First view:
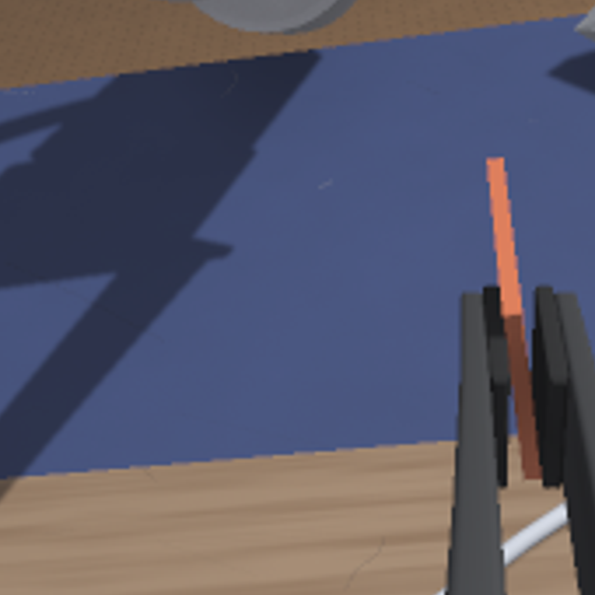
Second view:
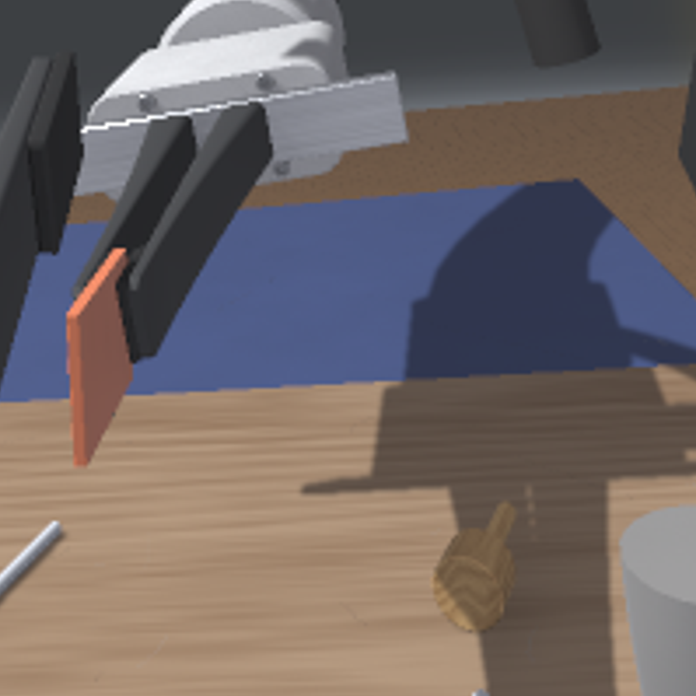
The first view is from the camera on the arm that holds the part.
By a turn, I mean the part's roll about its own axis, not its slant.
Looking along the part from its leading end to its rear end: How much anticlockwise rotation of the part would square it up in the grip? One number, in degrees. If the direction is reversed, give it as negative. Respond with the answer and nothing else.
7
